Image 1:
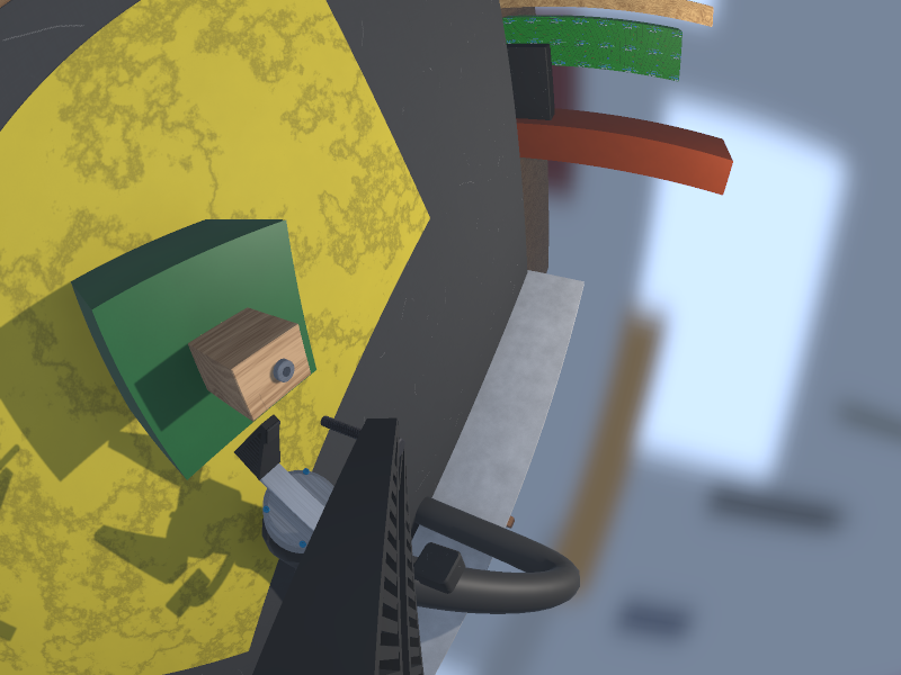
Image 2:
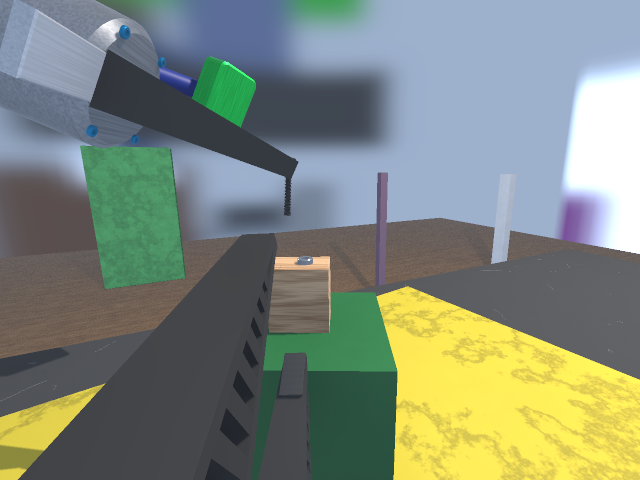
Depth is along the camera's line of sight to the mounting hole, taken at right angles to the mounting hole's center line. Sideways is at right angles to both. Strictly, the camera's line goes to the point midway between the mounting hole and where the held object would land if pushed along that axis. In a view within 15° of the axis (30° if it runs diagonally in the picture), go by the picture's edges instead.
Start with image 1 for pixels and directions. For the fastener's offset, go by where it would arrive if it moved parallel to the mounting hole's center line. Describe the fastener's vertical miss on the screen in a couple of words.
Too far down
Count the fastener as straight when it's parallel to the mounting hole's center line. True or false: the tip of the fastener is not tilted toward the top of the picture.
True
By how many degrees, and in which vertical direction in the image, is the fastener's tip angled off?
4° down
